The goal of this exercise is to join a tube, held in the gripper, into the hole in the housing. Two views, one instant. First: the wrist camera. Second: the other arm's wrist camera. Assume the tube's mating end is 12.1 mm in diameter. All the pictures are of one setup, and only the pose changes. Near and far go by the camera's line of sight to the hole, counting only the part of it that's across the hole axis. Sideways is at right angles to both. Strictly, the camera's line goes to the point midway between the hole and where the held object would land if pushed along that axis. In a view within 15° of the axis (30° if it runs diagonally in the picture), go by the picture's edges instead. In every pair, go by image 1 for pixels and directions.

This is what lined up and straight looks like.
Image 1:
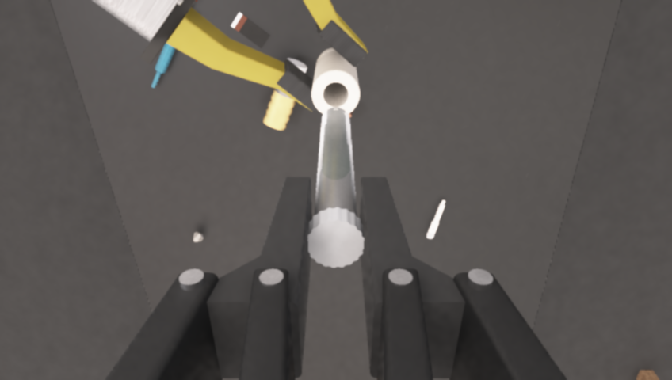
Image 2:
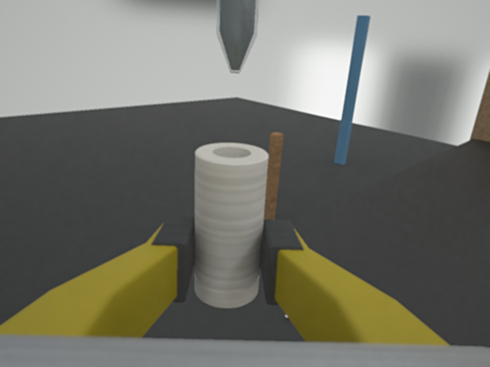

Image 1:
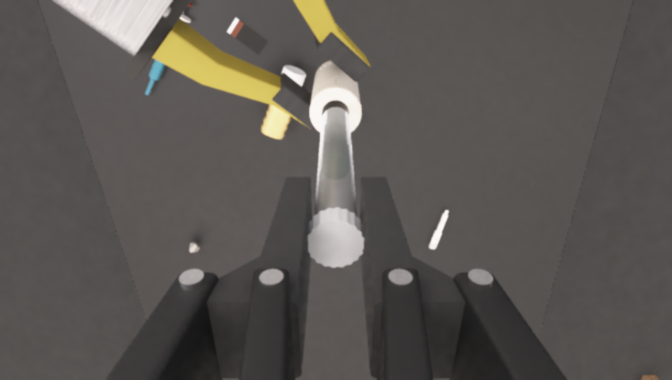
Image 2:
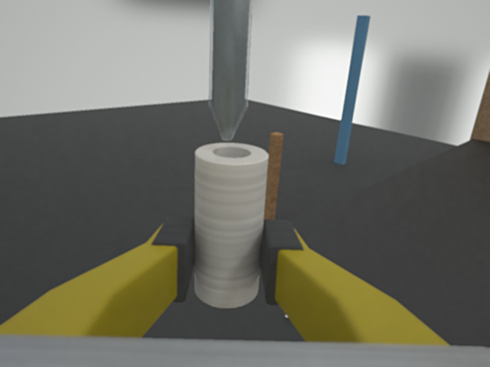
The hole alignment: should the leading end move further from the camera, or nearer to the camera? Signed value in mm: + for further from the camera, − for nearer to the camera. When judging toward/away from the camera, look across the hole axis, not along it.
2.4

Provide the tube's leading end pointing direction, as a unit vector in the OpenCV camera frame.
[0.00, -0.49, 0.87]

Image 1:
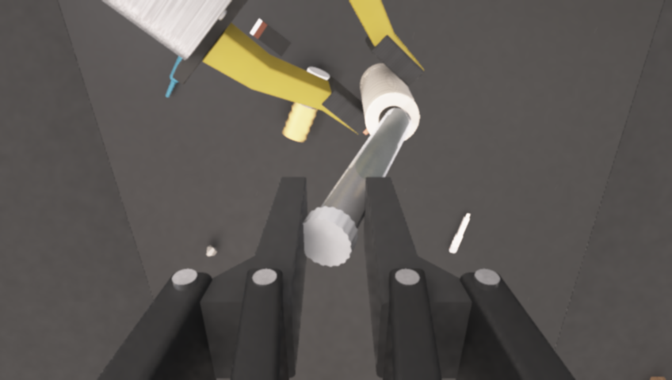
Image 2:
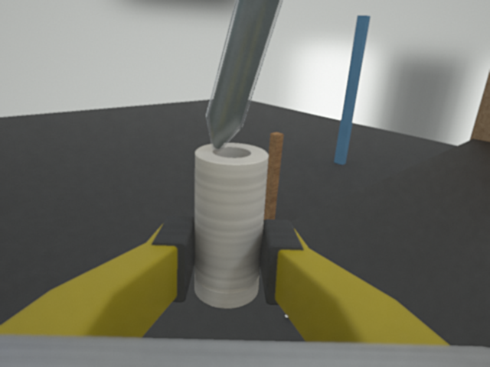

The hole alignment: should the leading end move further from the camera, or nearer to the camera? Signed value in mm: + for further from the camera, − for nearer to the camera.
1.4

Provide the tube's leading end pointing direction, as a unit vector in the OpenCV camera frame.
[0.33, -0.48, 0.82]

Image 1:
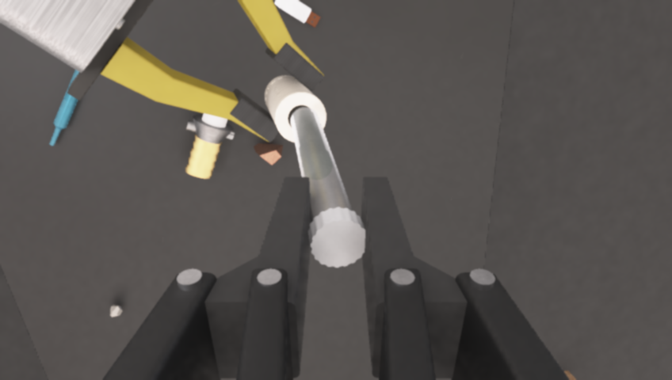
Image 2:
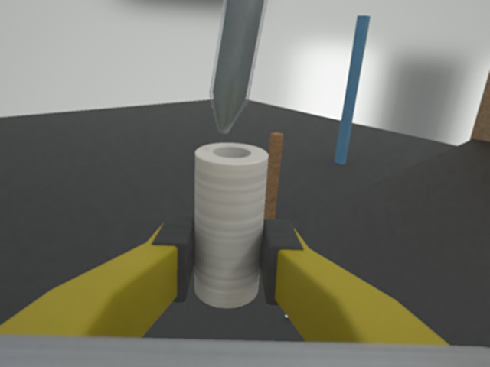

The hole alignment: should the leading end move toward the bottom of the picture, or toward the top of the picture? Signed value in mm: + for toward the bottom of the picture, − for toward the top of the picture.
4.8

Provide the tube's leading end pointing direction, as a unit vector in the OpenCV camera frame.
[-0.16, -0.49, 0.86]
